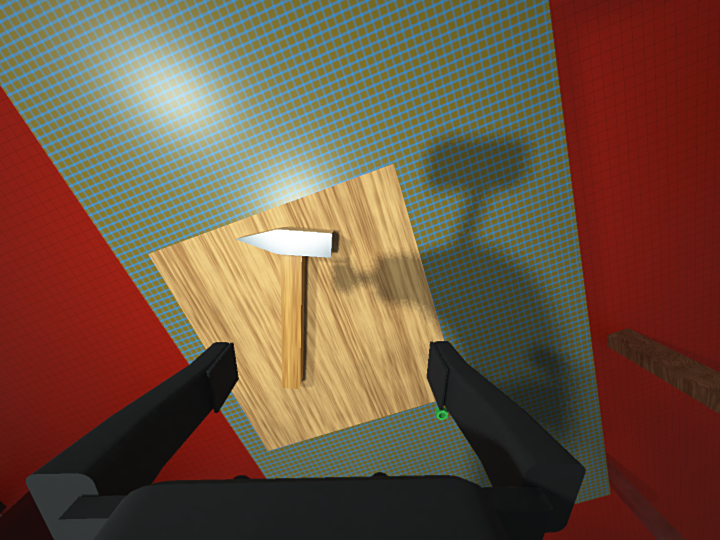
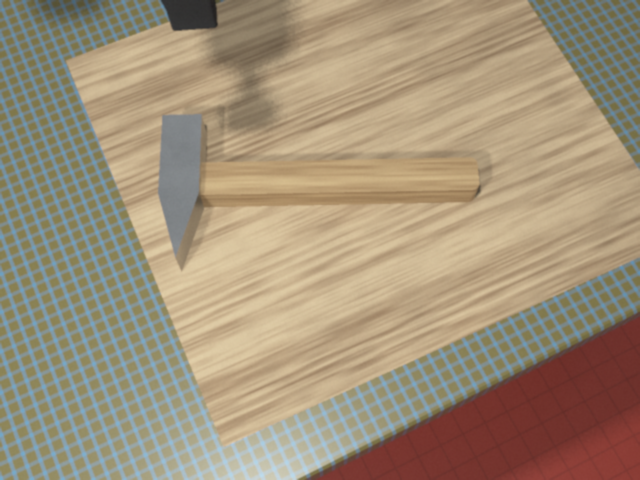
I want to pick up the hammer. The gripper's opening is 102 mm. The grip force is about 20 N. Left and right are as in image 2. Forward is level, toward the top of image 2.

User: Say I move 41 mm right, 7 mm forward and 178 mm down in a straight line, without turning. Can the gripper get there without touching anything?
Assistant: No
